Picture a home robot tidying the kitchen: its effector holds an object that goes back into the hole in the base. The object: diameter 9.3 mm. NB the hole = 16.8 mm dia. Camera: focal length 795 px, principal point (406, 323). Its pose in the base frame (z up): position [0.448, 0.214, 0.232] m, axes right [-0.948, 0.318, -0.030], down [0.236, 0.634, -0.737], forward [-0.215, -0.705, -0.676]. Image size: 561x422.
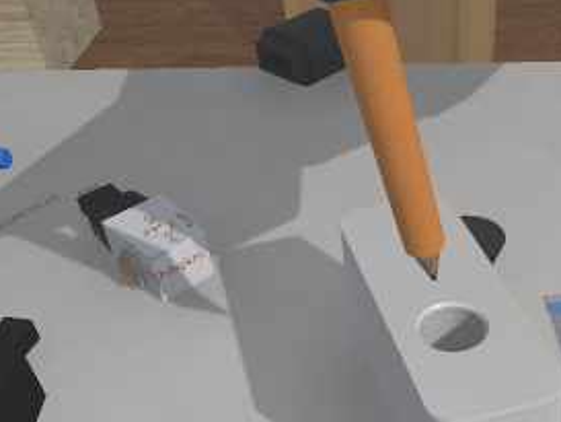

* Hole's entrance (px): (452, 325)
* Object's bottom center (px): (434, 279)
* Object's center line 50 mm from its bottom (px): (389, 119)
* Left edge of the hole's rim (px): (419, 325)
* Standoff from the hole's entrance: 16 mm
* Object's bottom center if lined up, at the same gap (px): (453, 275)
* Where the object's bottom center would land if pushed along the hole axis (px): (434, 329)
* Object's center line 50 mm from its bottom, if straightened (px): (432, 79)
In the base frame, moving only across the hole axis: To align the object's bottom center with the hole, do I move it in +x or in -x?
-x
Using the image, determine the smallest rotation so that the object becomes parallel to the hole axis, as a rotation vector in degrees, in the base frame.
[10, -13, 0]
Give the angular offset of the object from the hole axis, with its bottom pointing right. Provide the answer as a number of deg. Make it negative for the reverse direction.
9
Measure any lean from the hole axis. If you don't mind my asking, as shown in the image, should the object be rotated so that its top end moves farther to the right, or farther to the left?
Its top end should move 9° farther to the right.
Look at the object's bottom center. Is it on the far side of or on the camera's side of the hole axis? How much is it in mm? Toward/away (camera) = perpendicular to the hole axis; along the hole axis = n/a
Camera's side, 1 mm
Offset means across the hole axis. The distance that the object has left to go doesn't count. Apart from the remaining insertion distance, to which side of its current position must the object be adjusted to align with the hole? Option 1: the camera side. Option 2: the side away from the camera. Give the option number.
2
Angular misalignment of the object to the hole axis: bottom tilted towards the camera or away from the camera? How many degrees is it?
Away, 14°
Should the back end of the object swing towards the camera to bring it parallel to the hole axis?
No
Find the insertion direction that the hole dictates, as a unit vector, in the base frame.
[0.00, 0.00, -1.00]
